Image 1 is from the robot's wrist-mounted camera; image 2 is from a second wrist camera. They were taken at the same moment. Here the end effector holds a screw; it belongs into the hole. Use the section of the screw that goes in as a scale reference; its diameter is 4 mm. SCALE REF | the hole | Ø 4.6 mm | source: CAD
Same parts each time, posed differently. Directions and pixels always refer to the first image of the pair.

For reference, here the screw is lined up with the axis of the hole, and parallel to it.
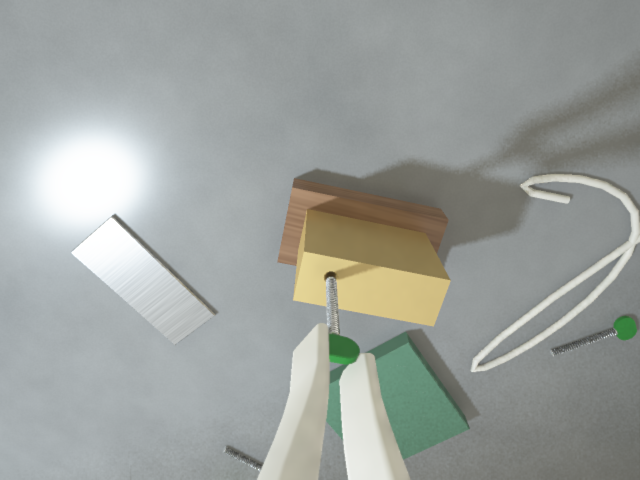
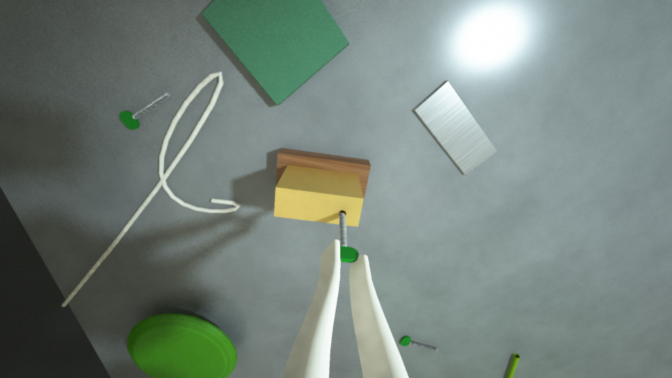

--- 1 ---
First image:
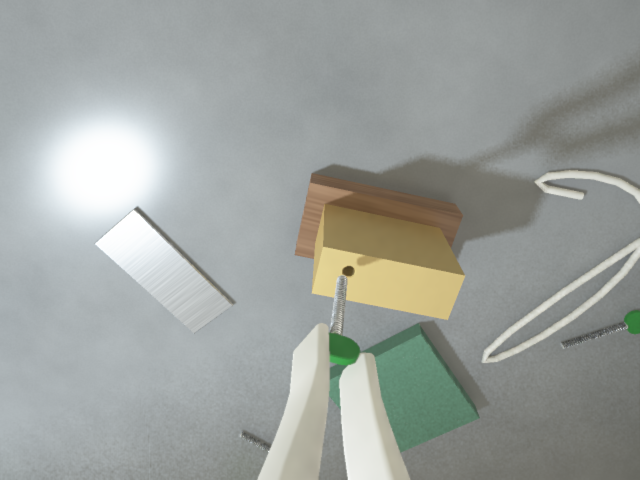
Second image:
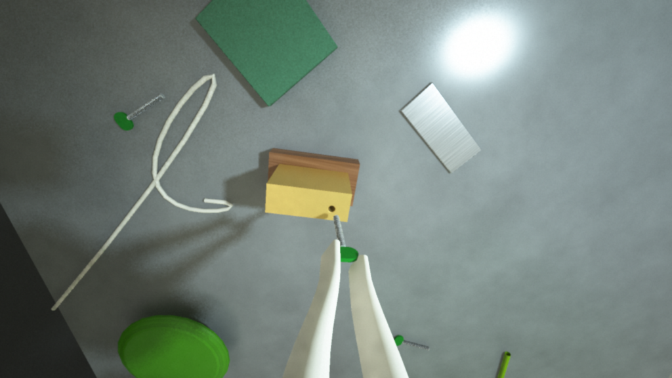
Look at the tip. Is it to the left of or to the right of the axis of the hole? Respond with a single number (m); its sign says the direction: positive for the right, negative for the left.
-0.003
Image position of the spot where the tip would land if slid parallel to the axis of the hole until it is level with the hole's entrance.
(341, 267)
